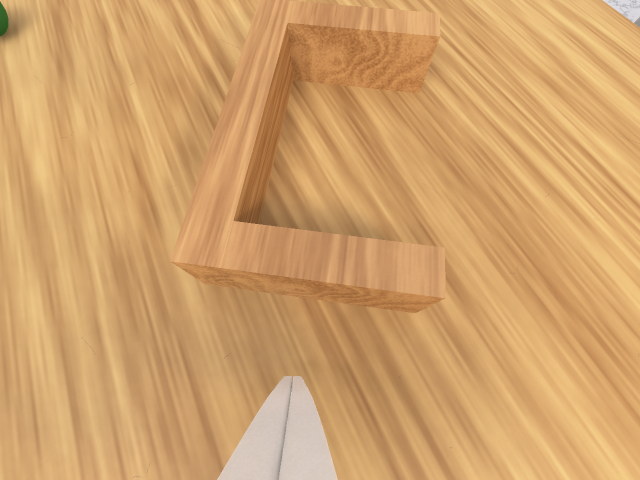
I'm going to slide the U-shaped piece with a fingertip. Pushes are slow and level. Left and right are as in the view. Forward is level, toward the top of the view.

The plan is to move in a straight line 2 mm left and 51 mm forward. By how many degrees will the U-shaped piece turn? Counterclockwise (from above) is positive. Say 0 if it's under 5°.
0

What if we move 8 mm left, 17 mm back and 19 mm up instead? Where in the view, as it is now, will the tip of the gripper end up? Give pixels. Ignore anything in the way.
[259, 454]
